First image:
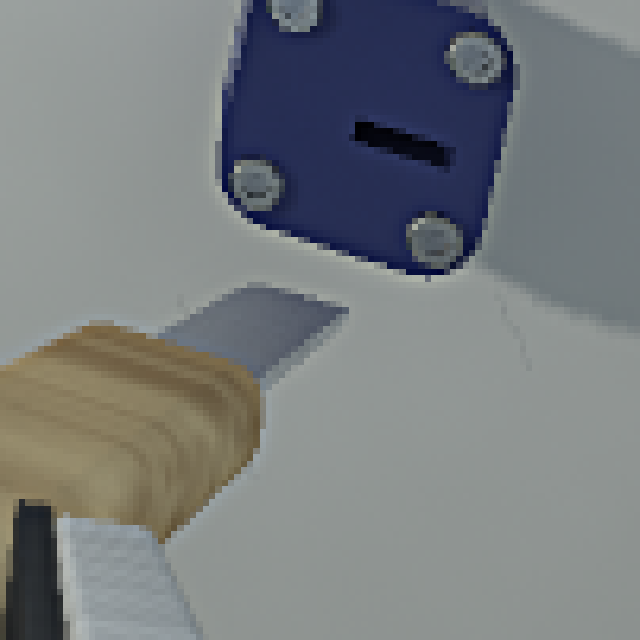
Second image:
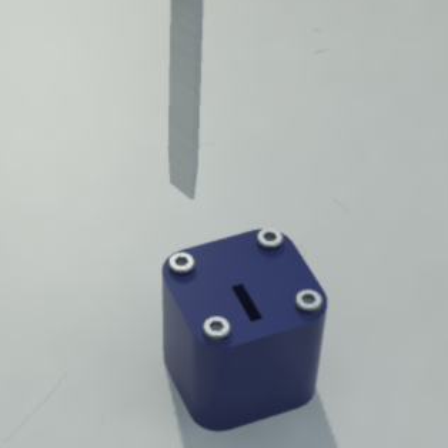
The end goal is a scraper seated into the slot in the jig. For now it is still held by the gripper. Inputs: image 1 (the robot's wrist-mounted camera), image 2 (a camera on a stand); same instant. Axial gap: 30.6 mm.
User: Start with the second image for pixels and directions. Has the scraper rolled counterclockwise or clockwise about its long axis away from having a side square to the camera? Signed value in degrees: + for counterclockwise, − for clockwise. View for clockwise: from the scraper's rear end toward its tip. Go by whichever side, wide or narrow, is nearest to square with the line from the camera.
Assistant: 29
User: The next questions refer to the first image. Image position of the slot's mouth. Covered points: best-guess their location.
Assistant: [403, 144]
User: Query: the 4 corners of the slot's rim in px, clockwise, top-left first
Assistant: [357, 118], [455, 147], [450, 170], [352, 140]
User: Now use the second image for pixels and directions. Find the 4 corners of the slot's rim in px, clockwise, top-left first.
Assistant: [230, 286], [242, 283], [262, 318], [251, 322]
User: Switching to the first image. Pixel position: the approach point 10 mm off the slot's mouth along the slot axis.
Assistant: [410, 167]
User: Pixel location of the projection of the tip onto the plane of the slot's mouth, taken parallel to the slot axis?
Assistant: [297, 211]
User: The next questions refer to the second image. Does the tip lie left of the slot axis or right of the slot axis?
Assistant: left
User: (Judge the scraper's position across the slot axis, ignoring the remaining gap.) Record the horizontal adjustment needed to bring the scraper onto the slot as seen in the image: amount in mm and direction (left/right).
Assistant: 15.7 mm right
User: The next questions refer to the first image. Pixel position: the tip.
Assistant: [302, 299]
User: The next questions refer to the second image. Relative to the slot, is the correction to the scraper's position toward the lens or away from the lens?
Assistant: Toward the lens
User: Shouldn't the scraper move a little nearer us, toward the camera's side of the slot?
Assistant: Yes
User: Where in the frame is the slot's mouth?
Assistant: [246, 302]
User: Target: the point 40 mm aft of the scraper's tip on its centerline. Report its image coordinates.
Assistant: [186, 11]
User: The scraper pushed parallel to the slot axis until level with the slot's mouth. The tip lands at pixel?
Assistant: [181, 285]
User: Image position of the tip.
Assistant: [182, 190]
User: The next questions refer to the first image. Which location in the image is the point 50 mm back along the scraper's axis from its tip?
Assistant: [179, 382]
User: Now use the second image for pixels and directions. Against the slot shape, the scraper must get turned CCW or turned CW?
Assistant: CW
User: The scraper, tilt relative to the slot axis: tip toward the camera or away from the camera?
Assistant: toward
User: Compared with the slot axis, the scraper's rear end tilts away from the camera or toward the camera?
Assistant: away
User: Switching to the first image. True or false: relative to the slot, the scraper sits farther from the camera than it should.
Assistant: True
